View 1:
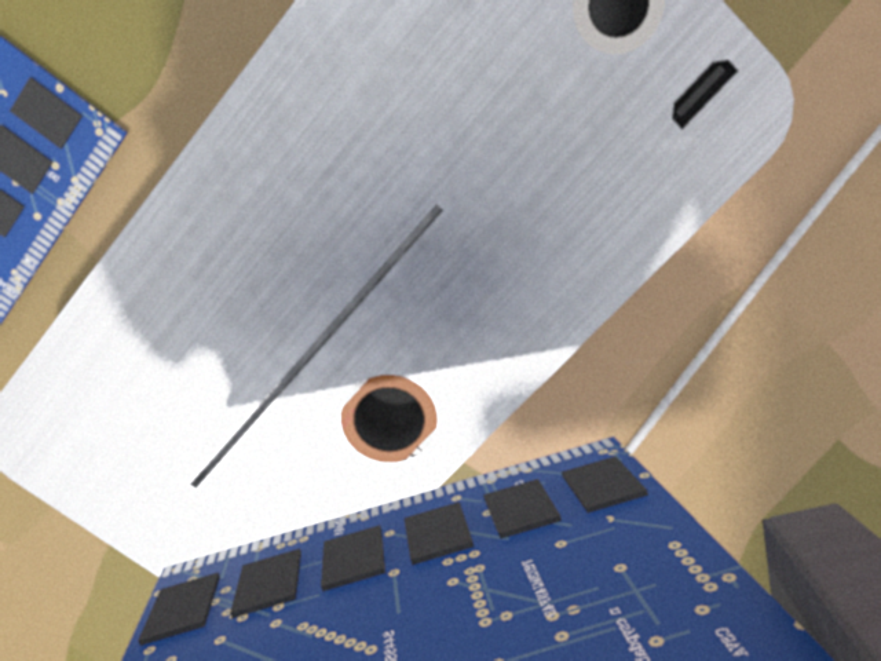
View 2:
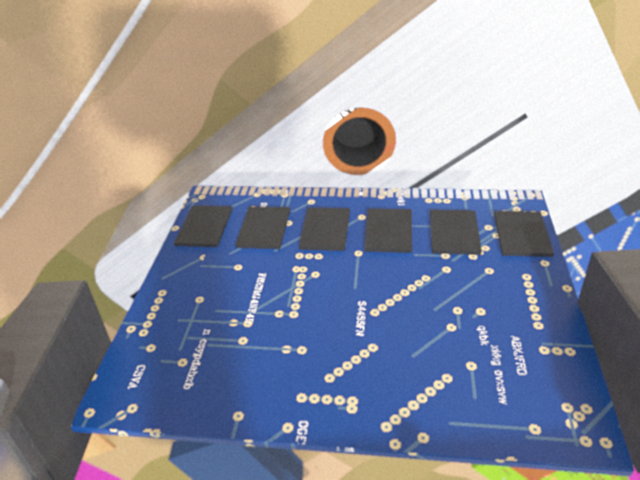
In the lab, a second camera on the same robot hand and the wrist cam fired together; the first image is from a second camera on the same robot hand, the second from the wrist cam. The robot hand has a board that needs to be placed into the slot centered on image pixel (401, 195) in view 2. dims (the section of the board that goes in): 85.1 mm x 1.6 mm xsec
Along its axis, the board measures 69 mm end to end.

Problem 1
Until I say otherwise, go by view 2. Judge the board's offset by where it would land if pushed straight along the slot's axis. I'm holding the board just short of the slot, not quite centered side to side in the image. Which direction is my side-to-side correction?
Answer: Rightward.
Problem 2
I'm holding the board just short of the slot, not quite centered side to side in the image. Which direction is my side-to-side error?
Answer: Leftward.
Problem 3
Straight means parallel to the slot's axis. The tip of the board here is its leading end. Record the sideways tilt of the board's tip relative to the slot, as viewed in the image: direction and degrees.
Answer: Right, 9°
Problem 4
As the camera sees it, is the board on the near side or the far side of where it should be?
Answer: the near side
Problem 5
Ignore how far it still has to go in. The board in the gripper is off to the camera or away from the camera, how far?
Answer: To the camera, 24 mm.
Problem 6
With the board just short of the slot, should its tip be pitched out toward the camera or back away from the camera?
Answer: Back away from the camera
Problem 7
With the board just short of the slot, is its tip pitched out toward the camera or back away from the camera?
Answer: Out toward the camera
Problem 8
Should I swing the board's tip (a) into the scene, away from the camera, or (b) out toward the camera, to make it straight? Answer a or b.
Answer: a
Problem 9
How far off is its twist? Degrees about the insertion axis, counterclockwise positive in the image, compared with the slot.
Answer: -34
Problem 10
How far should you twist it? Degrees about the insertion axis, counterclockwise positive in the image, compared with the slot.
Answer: +34
